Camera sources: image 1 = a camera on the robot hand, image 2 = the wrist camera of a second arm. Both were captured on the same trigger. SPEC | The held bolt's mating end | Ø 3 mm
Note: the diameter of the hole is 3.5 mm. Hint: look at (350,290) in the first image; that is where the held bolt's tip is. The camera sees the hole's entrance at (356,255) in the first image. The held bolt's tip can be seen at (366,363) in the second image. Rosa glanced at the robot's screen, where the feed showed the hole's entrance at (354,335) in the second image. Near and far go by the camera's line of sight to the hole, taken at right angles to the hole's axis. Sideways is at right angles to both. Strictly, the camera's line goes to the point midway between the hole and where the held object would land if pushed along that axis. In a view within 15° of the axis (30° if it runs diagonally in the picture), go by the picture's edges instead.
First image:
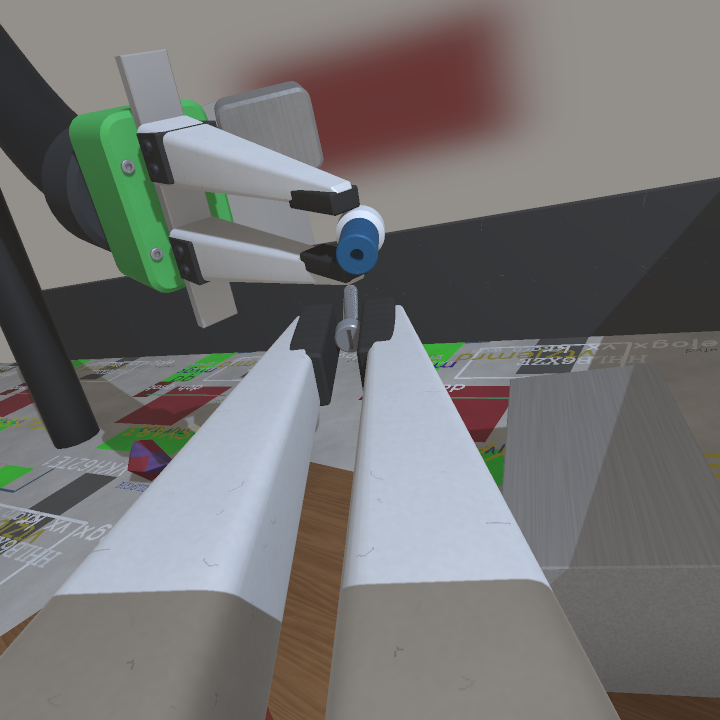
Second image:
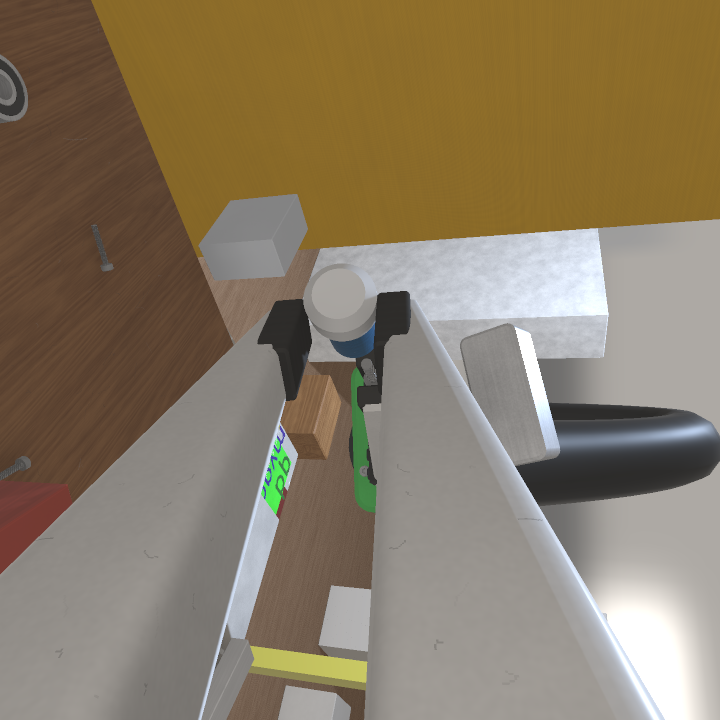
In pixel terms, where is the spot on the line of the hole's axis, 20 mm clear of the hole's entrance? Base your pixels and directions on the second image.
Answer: (364,360)

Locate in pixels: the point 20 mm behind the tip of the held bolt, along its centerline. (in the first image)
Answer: (350,332)

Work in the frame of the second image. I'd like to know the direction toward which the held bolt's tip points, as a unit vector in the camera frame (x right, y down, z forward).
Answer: [-0.10, -0.21, -0.97]

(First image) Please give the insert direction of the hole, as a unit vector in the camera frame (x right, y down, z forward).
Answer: [0.04, -0.50, 0.87]

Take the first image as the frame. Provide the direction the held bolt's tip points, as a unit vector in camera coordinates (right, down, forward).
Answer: [-0.02, -0.49, 0.87]

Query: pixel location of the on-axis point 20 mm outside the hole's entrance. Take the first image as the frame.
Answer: (351,286)

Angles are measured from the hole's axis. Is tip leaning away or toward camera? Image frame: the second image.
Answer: toward

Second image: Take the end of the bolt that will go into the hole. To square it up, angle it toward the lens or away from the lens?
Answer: Away from the lens

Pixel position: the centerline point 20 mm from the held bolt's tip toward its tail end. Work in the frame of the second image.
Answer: (373,378)

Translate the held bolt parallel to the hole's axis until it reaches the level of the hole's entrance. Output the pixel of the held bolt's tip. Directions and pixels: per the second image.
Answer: (355,335)

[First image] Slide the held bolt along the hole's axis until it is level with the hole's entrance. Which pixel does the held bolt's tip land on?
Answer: (356,254)

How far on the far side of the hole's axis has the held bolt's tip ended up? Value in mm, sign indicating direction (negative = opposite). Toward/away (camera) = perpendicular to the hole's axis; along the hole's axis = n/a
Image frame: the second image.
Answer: 0

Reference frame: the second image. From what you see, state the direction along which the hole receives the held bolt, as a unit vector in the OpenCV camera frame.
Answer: [-0.10, -0.27, -0.96]
